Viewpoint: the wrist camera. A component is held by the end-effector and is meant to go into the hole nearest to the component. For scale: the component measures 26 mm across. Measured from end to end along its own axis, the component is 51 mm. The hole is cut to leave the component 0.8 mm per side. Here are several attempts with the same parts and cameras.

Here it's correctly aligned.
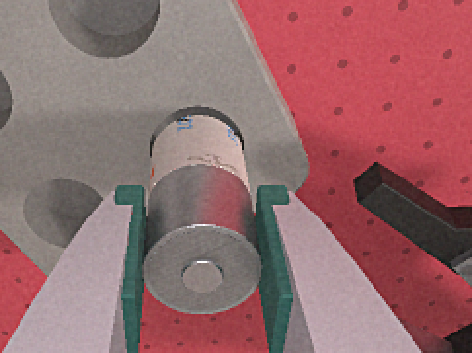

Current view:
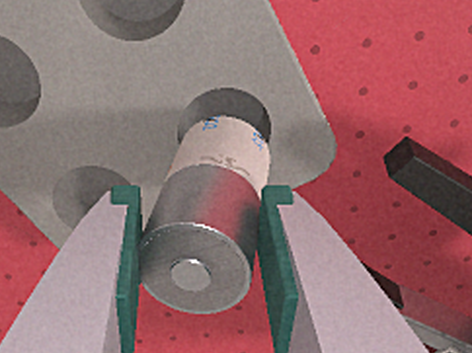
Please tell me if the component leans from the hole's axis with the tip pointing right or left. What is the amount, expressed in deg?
right, 12 degrees
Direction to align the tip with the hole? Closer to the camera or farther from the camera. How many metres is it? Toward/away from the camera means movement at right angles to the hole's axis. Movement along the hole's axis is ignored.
closer, 0.0039 m
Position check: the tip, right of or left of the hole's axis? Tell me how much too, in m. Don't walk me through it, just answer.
left, 0.0009 m
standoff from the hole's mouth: 0.0076 m

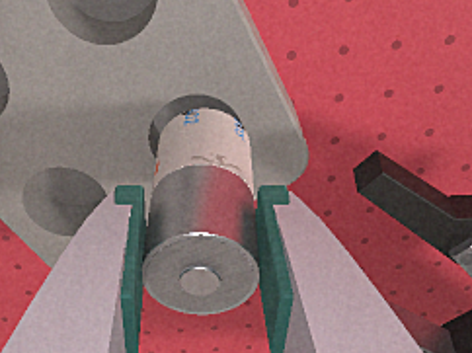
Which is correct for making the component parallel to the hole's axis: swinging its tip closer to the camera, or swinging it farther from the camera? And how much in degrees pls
farther, 3 degrees
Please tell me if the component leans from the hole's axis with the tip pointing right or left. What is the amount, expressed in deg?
right, 3 degrees
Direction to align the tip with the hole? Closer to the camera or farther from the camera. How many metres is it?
closer, 0.0007 m
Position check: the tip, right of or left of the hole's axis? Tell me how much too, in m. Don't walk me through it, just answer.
right, 0.0022 m
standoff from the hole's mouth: 0.0046 m

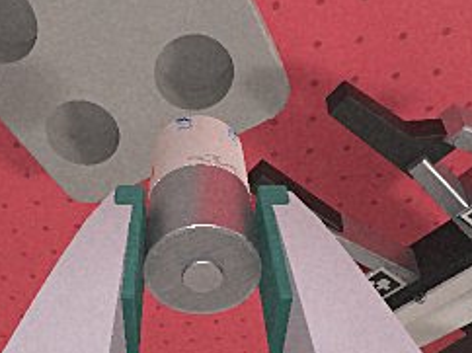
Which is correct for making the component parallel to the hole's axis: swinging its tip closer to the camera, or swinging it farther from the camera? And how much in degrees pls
closer, 3 degrees
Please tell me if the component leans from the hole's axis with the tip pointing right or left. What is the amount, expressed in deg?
0 degrees
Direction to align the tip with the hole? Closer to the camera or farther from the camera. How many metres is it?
closer, 0.0045 m
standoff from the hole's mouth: 0.0444 m
